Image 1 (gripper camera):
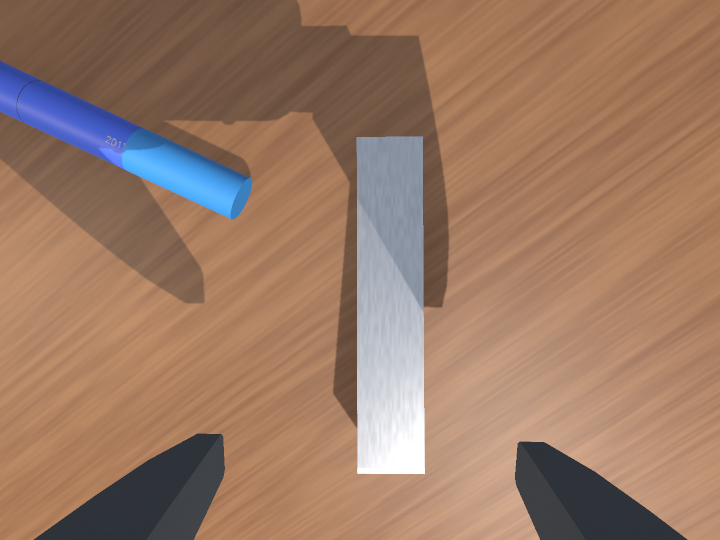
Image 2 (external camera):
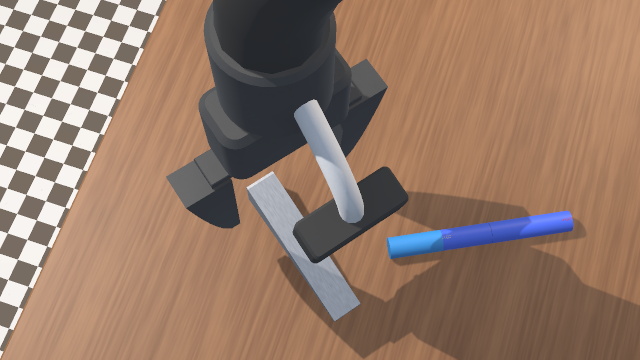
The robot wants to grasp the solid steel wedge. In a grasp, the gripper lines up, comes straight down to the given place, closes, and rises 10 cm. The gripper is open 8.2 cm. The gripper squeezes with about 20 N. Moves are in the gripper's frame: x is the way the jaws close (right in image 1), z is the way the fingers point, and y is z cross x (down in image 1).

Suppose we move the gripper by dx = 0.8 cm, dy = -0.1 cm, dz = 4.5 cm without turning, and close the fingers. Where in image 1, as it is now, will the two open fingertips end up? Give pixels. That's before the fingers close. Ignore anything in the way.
(284, 380) and (498, 384)

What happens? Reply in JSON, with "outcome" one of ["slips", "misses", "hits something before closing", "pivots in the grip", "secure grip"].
{"outcome": "secure grip"}
